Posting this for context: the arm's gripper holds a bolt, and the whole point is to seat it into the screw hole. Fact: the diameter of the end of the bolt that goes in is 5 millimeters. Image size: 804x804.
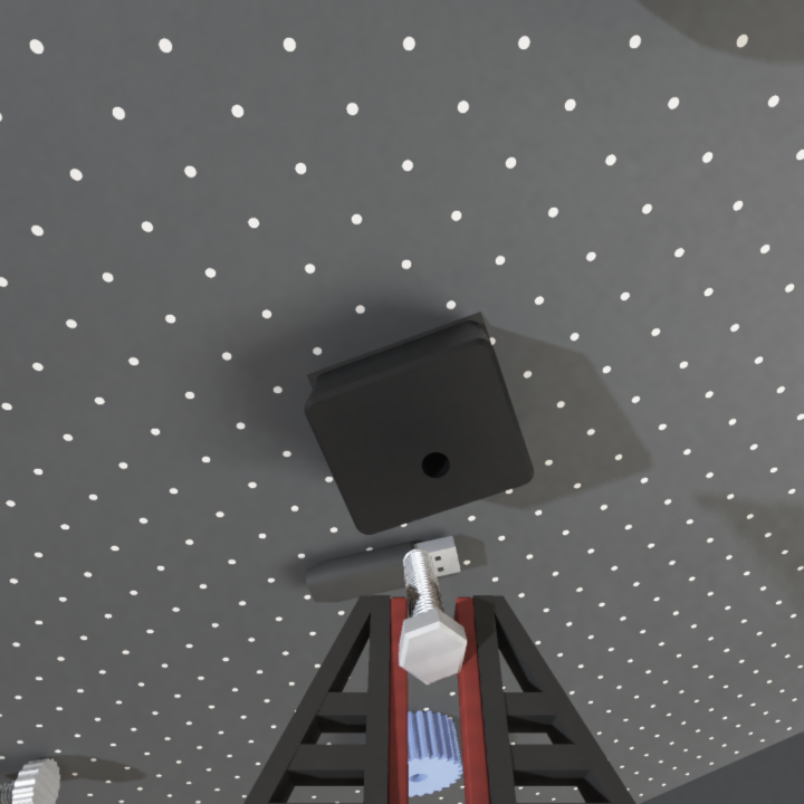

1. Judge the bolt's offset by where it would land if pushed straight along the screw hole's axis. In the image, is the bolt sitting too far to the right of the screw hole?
No
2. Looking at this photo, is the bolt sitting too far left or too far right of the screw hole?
It's sitting too far left.
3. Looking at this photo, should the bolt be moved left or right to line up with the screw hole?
It should be moved right.
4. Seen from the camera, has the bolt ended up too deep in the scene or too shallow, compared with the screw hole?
Too deep
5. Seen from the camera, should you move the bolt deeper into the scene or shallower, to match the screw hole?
Shallower
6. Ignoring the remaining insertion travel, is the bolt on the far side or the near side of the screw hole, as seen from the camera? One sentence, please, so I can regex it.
It is on the far side.
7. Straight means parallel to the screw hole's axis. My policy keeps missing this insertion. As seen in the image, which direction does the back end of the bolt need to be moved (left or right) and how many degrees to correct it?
Left, 3.6 degrees
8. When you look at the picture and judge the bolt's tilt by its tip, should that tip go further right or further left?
The tip should go further right.
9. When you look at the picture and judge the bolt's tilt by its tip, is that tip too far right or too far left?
The tip is too far left.
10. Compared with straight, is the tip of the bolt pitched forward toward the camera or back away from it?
The tip is pitched back away from the camera.
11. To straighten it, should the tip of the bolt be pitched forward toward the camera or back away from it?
The tip should be pitched forward toward the camera.
